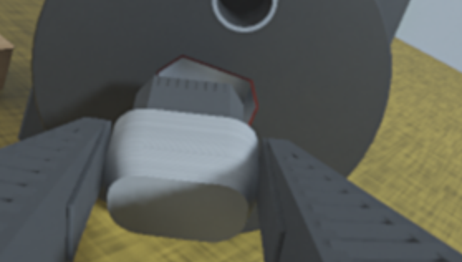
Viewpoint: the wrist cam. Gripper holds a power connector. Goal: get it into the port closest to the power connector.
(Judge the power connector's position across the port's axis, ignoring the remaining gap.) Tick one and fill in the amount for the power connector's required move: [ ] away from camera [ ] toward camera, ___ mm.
Away from camera, 1 mm
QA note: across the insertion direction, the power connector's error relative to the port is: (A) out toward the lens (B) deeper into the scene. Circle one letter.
A
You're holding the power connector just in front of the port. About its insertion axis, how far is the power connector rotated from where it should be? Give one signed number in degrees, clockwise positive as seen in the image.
-14°
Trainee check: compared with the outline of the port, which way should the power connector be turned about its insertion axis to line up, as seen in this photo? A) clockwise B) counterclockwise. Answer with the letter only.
A
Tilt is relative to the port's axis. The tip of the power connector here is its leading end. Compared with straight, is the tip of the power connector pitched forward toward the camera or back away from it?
The tip is pitched forward toward the camera.
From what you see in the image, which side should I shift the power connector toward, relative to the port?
The right
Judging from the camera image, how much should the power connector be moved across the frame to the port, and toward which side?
4 mm toward the right
